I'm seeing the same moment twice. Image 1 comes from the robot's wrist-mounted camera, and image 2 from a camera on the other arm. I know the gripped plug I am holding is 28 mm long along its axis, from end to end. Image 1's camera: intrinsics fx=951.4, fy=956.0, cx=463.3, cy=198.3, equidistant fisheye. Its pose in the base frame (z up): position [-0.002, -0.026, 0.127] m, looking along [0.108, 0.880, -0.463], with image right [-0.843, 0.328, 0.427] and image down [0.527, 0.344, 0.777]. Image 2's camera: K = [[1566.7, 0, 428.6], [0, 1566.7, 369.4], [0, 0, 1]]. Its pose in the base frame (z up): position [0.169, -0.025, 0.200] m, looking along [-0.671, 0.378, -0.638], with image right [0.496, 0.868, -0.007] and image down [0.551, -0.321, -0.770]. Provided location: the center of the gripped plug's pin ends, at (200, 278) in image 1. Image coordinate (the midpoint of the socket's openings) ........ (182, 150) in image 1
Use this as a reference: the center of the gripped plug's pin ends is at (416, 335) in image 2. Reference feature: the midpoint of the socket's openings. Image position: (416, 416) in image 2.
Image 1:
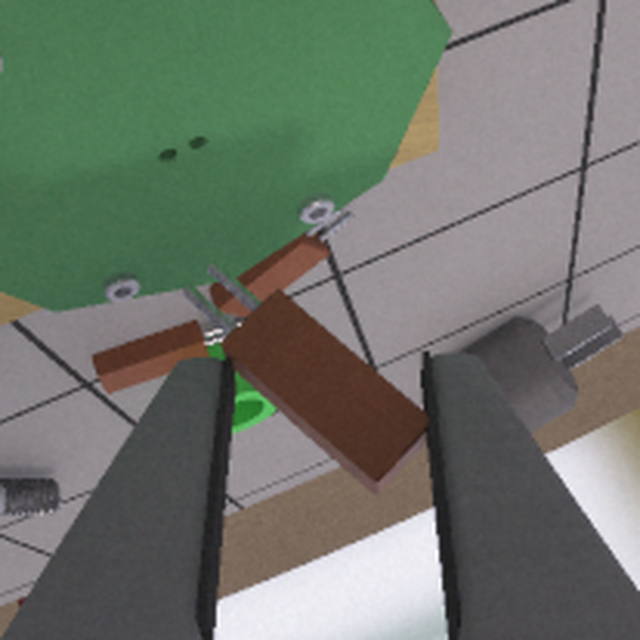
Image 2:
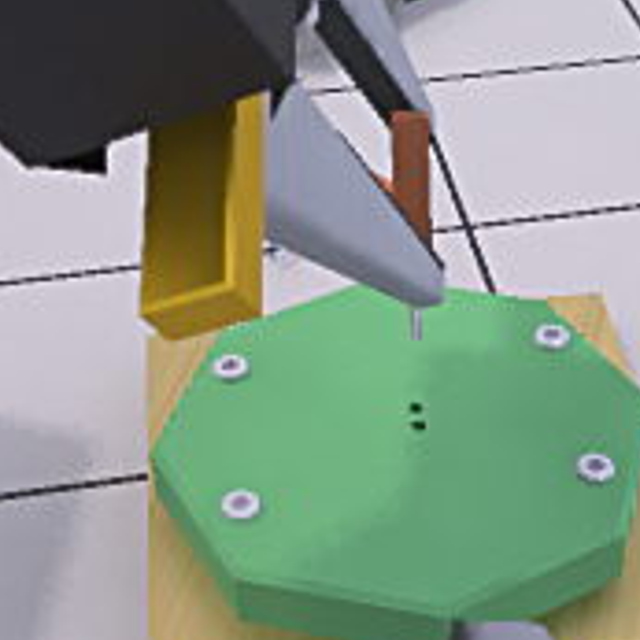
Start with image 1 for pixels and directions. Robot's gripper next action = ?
Swing the gripped plug's tail end 24.9° left, pivoting on its leading end. Twist it 5.3° counterclockwise, as seen from its tail end. Move the gripped plug 0.003 m right. Then push it straight in.
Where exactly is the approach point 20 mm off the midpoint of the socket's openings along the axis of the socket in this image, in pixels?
(238, 303)
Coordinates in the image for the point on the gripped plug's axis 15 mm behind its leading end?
(306, 373)
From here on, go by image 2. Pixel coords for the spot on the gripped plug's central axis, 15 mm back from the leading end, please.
(412, 216)
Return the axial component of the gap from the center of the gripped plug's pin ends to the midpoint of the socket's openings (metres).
0.016 m
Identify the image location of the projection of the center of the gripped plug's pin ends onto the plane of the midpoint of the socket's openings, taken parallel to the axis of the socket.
(417, 429)
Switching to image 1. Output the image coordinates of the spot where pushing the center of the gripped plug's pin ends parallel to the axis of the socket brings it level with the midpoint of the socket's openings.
(158, 157)
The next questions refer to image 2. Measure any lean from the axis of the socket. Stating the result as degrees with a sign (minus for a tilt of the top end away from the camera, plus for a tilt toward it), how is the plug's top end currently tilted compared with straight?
-24.9°
